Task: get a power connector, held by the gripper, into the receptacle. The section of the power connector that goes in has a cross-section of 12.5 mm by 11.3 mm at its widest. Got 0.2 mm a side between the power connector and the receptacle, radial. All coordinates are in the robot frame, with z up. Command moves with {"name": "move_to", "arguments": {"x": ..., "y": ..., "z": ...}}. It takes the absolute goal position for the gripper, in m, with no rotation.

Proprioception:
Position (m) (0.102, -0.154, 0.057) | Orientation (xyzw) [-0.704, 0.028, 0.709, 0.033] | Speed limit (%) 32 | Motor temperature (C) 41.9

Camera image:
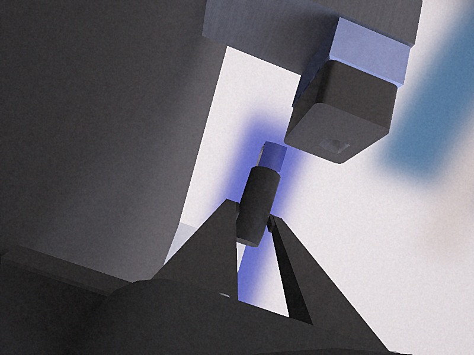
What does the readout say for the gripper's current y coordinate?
-0.154 m
